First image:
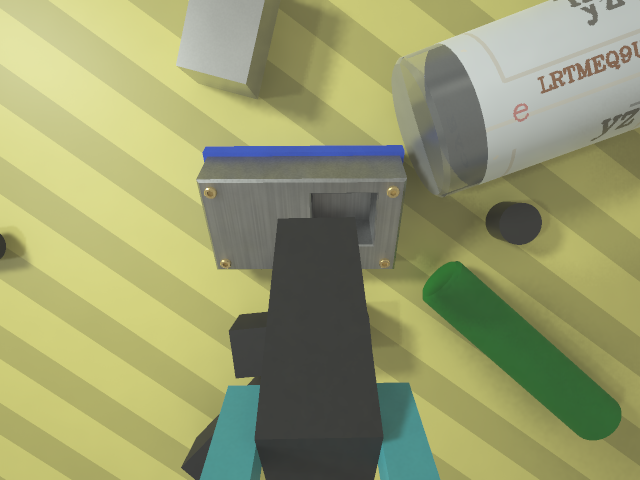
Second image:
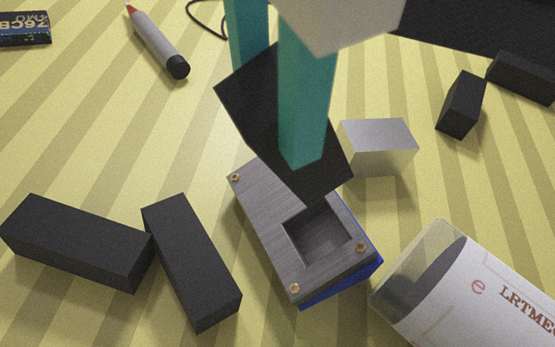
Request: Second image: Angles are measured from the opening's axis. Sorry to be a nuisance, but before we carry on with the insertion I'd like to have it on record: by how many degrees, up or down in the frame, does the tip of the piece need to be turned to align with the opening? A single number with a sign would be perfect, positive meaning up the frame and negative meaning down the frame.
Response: -2°
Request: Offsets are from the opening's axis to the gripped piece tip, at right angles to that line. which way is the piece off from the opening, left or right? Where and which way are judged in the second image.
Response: right
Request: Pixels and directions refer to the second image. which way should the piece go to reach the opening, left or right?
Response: left
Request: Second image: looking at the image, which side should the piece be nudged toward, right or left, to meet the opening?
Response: left
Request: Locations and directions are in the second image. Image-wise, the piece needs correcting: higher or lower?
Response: Lower
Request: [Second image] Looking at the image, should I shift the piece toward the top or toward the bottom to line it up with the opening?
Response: Shift it toward the bottom of the image.
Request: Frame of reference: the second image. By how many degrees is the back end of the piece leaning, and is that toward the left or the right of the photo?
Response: 2°, toward the left.
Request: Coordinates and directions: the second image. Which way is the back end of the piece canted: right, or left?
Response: It's canted left.
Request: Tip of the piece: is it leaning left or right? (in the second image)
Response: Right.
